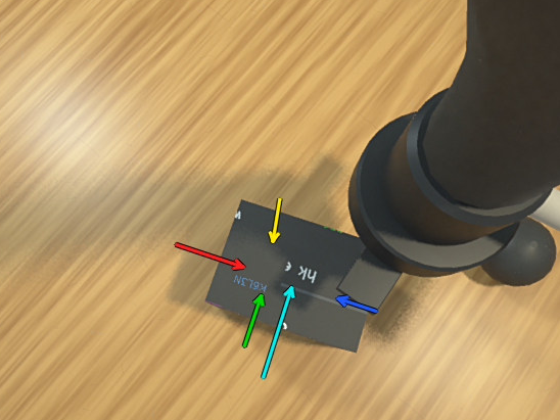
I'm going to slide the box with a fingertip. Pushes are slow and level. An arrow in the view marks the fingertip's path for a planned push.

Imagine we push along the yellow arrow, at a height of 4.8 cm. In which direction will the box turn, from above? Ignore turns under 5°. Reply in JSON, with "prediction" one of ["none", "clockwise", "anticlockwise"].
{"prediction": "anticlockwise"}
